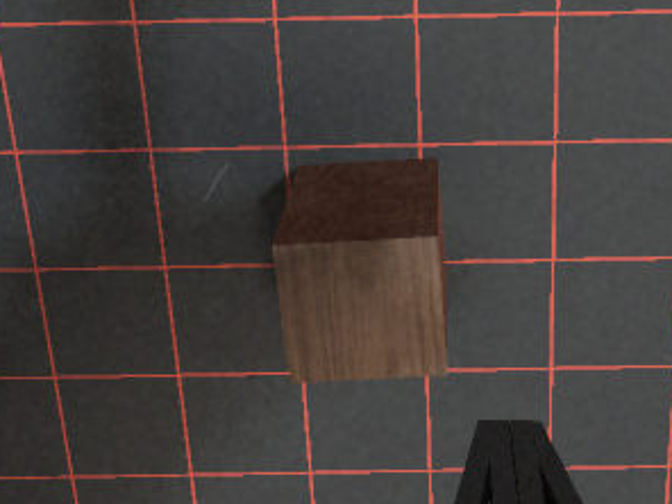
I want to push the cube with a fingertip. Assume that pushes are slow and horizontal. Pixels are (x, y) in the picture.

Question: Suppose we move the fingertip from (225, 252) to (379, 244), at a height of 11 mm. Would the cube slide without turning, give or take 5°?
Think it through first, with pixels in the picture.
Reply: In the picture, it goes mostly right.
The center of mass is at (368, 263). Projected to the push's height, it's at (371, 244).
The push's line passes through the center of mass.
Pushing right, through the center of mass, slides it with almost no turn.
Answer: Yes.
